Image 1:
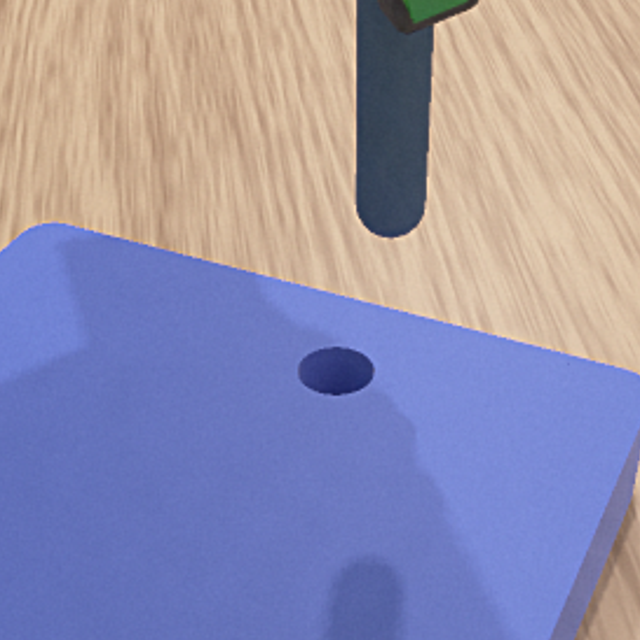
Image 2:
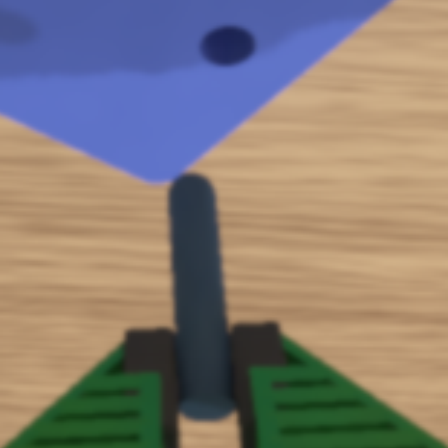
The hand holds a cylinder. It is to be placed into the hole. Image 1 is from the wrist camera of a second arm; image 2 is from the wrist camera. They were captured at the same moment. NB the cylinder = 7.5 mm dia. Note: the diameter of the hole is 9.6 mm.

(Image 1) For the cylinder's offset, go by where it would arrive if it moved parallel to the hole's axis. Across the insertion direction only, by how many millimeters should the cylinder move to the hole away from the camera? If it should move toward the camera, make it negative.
+6.3 mm

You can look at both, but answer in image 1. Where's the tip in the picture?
[389, 232]

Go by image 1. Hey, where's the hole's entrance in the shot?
[336, 370]

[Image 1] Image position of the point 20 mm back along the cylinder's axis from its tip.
[394, 60]

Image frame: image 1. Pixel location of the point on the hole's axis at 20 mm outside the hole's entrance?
[335, 234]

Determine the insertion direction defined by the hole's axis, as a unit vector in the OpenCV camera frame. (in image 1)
[-0.01, 0.75, 0.66]

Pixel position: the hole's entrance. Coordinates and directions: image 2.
[227, 46]

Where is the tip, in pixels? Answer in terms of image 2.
[190, 177]

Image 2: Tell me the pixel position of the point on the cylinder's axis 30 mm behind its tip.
[203, 352]

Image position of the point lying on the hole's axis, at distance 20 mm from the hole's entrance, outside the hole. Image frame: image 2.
[238, 137]

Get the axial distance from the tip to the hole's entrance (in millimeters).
24.4 mm

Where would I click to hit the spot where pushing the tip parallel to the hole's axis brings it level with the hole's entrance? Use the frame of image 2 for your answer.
[182, 65]

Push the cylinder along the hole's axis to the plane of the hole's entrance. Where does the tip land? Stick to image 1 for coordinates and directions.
[385, 403]
